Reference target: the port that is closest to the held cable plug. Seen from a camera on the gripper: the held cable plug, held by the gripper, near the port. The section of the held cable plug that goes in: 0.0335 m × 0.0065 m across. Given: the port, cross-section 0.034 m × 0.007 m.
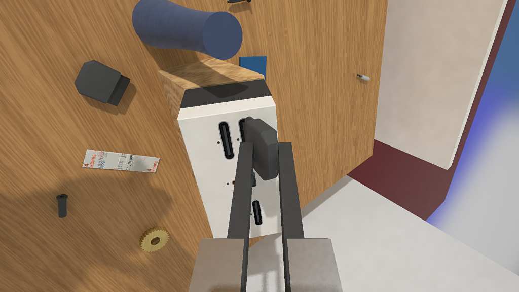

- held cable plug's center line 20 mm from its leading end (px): (260, 147)
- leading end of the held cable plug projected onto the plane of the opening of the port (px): (249, 133)
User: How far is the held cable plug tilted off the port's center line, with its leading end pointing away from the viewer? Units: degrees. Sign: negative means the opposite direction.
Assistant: 6
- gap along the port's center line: 5.6 mm
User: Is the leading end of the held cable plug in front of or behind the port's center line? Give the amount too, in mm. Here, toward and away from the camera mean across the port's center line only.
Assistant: 3.3 mm in front
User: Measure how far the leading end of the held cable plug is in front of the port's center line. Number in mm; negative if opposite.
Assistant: 3.3
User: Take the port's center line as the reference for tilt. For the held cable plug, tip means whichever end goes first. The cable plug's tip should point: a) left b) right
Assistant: b
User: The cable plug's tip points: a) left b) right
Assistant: a
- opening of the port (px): (246, 138)
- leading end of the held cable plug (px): (250, 137)
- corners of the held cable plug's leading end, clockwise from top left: (244, 117), (252, 115), (255, 156), (247, 157)
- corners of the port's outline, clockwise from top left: (238, 119), (247, 118), (252, 155), (244, 156)
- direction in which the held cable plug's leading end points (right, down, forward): [-0.40, -0.37, 0.84]
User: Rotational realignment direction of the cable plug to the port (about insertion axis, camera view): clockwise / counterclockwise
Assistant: counterclockwise
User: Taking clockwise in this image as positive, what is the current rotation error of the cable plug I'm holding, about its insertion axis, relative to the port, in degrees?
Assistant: +5°
